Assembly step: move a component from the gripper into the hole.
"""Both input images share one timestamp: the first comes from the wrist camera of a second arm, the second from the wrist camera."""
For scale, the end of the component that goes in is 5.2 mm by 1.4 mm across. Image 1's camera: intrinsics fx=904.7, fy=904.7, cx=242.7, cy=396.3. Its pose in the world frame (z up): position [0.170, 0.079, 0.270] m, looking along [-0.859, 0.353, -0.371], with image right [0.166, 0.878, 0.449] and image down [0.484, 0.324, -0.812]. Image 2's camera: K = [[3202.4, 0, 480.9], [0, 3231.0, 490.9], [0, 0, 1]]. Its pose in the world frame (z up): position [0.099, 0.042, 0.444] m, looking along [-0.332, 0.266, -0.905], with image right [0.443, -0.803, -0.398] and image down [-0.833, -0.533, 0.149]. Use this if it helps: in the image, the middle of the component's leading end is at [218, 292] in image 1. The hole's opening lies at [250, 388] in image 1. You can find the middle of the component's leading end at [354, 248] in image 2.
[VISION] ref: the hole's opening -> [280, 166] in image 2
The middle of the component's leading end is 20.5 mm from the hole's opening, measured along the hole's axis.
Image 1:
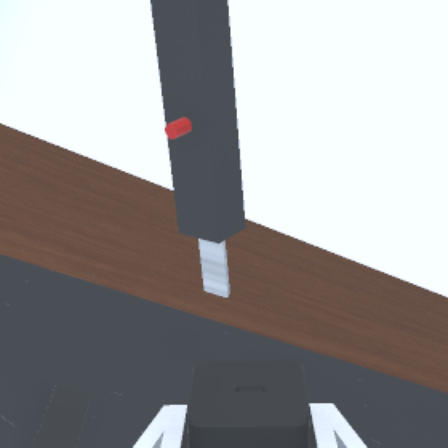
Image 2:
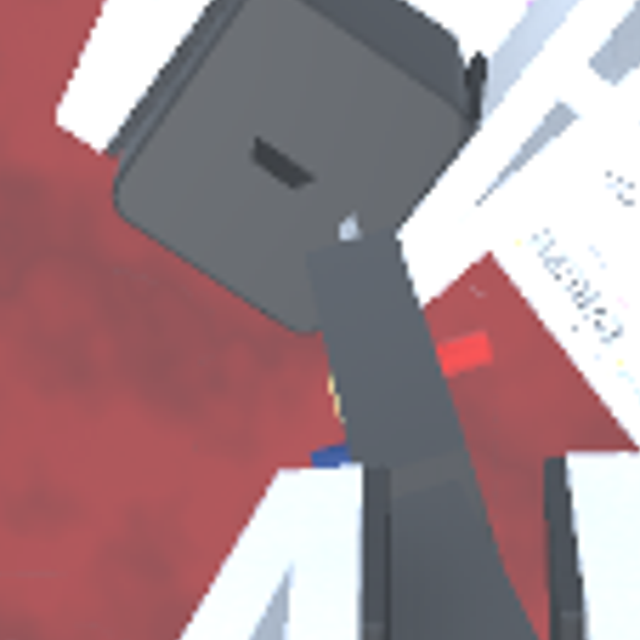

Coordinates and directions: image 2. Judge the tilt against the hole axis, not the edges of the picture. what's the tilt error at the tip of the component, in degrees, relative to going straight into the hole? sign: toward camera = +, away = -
-1.9°

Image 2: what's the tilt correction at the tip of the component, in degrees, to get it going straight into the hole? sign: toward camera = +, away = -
+1.9°

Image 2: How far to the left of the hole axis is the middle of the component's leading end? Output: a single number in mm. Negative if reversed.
-6.3

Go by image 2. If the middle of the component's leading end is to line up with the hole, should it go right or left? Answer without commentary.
left

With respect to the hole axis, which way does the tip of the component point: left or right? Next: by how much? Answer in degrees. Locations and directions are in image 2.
left, 5.2°

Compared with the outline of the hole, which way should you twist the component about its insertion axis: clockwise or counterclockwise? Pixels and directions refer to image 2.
Twist it counterclockwise.

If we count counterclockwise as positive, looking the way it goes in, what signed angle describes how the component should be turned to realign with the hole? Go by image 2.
38.5°

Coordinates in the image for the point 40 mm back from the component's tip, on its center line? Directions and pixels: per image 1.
[193, 46]

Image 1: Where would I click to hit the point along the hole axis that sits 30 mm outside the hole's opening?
[248, 231]

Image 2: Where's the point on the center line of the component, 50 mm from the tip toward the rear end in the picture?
[419, 484]

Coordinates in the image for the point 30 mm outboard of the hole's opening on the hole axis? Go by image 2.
[265, 286]

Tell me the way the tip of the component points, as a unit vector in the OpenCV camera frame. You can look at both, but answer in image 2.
[-0.12, -0.36, 0.93]

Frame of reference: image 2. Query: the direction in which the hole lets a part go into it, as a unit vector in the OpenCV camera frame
[-0.02, -0.38, 0.92]

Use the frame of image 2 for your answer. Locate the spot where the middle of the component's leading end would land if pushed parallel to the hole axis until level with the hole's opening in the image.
[357, 169]

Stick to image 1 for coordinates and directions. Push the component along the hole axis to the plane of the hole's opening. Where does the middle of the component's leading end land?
[221, 398]
